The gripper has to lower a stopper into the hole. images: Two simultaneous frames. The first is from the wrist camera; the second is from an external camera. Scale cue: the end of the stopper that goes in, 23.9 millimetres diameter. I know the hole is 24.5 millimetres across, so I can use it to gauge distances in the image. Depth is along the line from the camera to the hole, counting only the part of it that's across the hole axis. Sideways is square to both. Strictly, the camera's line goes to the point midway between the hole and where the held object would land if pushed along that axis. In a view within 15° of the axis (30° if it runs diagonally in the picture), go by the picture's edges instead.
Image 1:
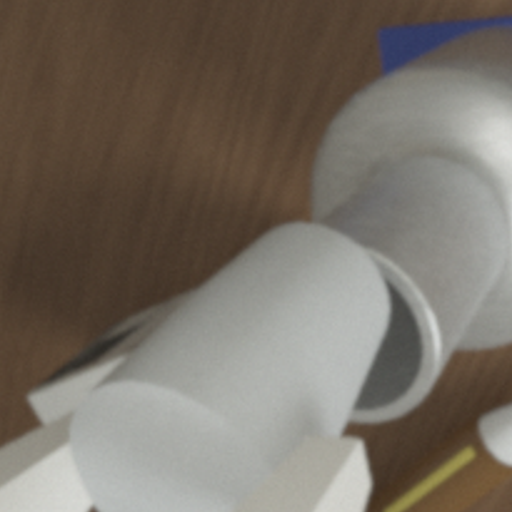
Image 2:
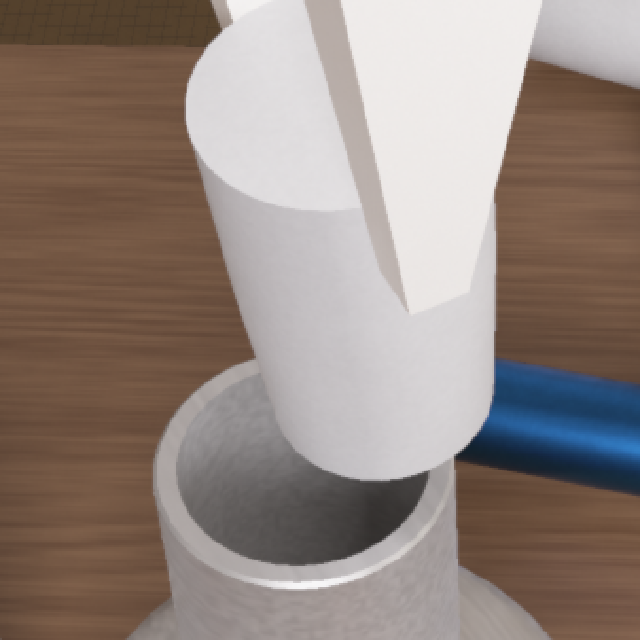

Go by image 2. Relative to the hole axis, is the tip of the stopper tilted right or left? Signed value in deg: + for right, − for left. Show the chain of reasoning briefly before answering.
Tip at (382, 388)
30 mm back along its center line: (351, 183)
If it were straight, that would be at (368, 167)
The difference has a component of 19.2 px left
At about 11.59 px/mm, that's 19.2 / 11.59 = 1.7 mm
Its rear end leans asin(1.7 / 30) = 3° that way, so its tip points right
Answer: +3

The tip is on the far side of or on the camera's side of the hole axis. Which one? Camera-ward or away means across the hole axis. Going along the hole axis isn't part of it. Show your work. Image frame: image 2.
Image 2: tip at (382, 388), hole at (303, 461)
Image 1: tip at (315, 295), hole at (342, 336)
Let g be the gap along the axis, d the offset away from image 2's camera, and s the offset to the right in image 2
s ≈ 8.2 mm
In image 2 it looks 6.2 mm out along the axis: 0.62 g + 0.79 d - 0.02 s = 6.2
In image 1 it looks -6.3 mm across the axis (right is positive): -0.93 d - 0.38 s = -6.3
Solving: g = 5.9 mm, d = 3.4 mm
Answer: Far side

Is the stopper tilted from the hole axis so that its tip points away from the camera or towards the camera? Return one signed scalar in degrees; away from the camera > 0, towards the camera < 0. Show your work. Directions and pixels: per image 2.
Tip at (382, 388)
30 mm back along its center line: (351, 183)
If it were straight, that would be at (368, 167)
The difference has a component of 13.7 px towards the camera
At about 8.3 px/mm, that's 13.7 / 8.3 = 1.7 mm
Its rear end leans asin(1.7 / 30) = 3° that way, so its tip points away from the camera
Answer: +3

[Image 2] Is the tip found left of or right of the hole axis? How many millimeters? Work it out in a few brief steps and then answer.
Tip at (382, 388), hole at (303, 461)
Gap along the axis ≈ 5.9 mm
Pushed straight in, it lands at (385, 426)
Its miss has a component of 84.7 px right
Scale that way ≈ 10.37 px/mm
Offset = 84.7 / 10.37 = 8.2 mm
Answer: 8.2 mm right
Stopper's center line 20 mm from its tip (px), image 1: (255, 375)
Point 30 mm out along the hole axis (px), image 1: (250, 448)
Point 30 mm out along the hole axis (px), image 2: (281, 250)
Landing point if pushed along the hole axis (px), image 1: (332, 278)

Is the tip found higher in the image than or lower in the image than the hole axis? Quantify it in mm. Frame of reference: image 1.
6.5 mm higher
